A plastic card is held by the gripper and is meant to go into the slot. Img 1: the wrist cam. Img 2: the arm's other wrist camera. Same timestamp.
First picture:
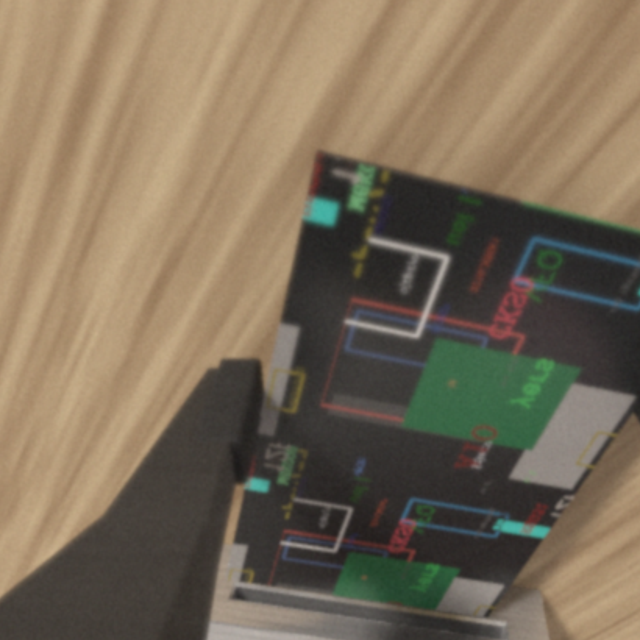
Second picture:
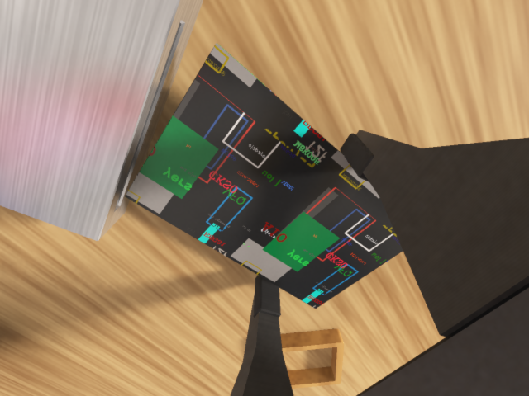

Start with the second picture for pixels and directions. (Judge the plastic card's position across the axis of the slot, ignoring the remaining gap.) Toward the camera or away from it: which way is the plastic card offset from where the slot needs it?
Toward
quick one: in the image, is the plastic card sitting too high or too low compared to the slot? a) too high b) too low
a
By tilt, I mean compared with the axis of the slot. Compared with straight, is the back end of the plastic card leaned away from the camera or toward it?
Away from the camera
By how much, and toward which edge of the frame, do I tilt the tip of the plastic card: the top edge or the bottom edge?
9.2° toward the bottom edge
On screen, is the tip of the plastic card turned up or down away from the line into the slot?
up
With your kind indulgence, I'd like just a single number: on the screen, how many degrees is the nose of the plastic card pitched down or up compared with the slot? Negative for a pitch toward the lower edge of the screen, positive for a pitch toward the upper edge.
+9.2°
